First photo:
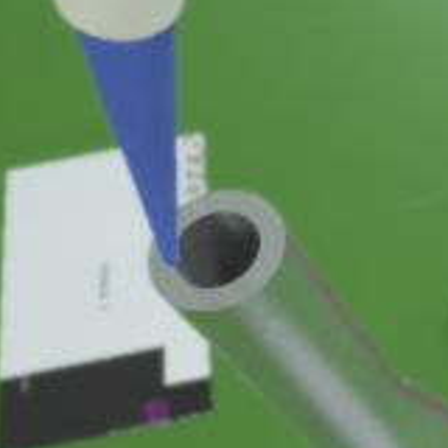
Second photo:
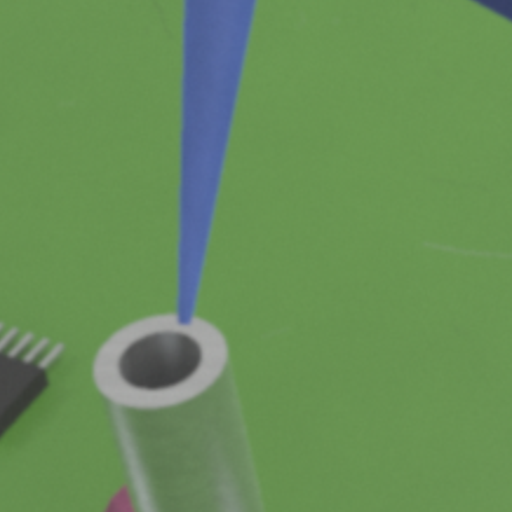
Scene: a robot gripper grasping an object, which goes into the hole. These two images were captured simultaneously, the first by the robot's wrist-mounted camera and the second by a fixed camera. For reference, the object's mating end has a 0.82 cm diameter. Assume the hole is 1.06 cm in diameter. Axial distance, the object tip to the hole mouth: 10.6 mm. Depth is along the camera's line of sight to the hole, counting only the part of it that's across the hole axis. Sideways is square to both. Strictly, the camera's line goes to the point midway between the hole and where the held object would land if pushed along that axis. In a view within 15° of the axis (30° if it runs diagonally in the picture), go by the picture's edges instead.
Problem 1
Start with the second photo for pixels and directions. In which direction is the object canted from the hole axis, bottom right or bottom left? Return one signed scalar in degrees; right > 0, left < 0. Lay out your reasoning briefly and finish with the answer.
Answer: Bottom at (184, 322)
30 mm back along its center line: (210, 85)
If it were straight, that would be at (133, 115)
The difference has a component of 83.5 px right
At about 9.26 px/mm, that's 83.5 / 9.26 = 9.0 mm
Its top leans asin(9.0 / 30) = 17° that way, so its bottom points left
Final answer: -17
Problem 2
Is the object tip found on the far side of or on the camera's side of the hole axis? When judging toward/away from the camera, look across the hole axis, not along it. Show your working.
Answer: The second photo: bottom at (184, 322), hole at (160, 360)
The first photo: bottom at (170, 259), hole at (216, 249)
Let g be the gap along the axis, d the offset away from the second photo's camera, and s the offset to the right in the second photo
s ≈ 3.9 mm
In the second photo it looks 3.6 mm out along the axis: 0.75 g + 0.67 d - 0.01 s = 3.6
In the first photo it looks -4.5 mm across the axis (right is positive): 0.93 d + 0.37 s = -4.5
Solving: g = 10.6 mm, d = -6.4 mm
Final answer: camera's side
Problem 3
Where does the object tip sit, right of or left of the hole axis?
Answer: right
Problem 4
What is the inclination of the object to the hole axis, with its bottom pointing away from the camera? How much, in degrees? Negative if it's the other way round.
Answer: -10
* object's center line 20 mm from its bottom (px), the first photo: (151, 158)
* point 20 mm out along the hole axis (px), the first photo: (135, 154)
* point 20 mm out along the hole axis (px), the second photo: (127, 237)
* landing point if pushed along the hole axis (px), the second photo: (200, 386)
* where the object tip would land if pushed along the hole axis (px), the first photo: (212, 304)
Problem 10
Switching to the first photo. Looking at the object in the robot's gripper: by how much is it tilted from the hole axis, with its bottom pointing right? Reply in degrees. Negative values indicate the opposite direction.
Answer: -15
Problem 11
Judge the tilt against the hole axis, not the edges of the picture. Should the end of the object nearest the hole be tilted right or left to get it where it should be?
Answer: right
